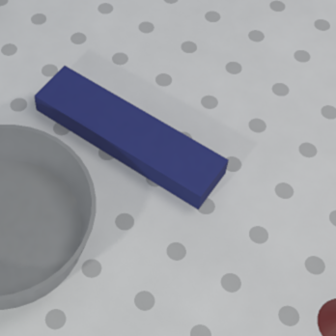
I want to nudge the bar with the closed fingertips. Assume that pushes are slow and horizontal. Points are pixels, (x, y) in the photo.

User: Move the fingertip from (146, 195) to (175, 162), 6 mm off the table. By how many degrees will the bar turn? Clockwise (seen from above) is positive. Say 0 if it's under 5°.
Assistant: -19
